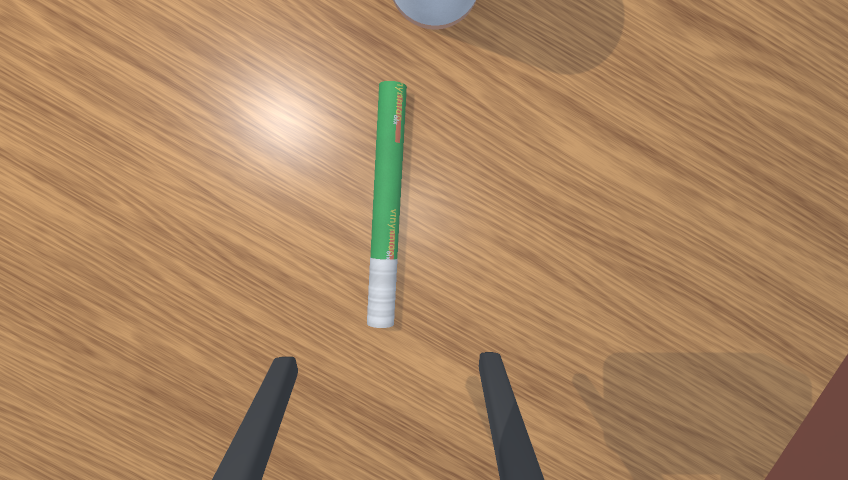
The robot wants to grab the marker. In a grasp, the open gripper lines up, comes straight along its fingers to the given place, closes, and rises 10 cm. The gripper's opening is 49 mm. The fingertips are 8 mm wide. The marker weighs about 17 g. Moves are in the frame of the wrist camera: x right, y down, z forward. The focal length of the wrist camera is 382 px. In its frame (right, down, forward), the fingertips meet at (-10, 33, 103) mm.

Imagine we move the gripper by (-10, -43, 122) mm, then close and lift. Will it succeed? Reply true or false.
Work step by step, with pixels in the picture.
Open fingertips: (348, 223) and (431, 222)
Their height above the table: 9 mm
Way in: clear.
The fingers overlap it by 10 mm from their tips.
Width at the pads: 15 mm
Once gripped, the pads press on it about 5° from head-on.
Weight: about 17 g
Center of mass: (386, 207)
The pads can hold that.
Answer: true

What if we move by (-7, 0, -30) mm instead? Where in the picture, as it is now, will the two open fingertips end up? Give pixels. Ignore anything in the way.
(207, 415) and (464, 409)
